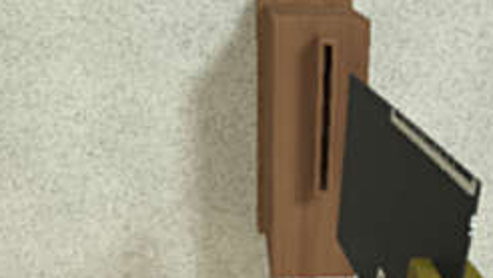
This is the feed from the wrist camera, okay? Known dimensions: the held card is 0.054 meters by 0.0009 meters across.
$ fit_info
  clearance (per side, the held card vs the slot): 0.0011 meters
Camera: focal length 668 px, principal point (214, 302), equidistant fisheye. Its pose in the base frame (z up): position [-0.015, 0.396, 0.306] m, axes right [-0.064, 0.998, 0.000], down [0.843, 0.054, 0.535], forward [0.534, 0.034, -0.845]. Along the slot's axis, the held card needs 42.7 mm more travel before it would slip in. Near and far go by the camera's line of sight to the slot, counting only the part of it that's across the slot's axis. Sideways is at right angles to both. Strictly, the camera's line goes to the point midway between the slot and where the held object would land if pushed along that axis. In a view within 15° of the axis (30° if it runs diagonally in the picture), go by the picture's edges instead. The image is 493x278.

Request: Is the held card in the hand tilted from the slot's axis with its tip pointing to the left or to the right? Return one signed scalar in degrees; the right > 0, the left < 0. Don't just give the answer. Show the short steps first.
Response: Tip at (344, 159)
50 mm back along its center line: (397, 230)
If it were straight, that would be at (380, 231)
The difference has a component of 16.2 px to the right
At about 4.15 px/mm, that's 16.2 / 4.15 = 3.9 mm
Its back end leans asin(3.9 / 50) = 4° that way, so its tip points to the left
=> -4
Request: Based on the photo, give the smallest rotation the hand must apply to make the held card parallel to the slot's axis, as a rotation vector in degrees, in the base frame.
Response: [5, 1, 0]
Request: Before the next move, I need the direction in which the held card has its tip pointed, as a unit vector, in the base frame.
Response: [0.01, -0.09, -1.00]
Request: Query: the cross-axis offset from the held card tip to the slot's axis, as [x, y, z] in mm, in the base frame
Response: [0.4, 1.0, 0.0]
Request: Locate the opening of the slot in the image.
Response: (326, 120)
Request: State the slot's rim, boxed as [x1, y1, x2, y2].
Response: [318, 44, 332, 191]
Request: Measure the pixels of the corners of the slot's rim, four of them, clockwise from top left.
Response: (323, 44), (332, 44), (327, 191), (318, 191)
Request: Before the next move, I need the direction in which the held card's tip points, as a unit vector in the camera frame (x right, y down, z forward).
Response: [-0.09, -0.53, 0.84]
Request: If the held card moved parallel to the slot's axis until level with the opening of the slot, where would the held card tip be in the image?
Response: (323, 118)
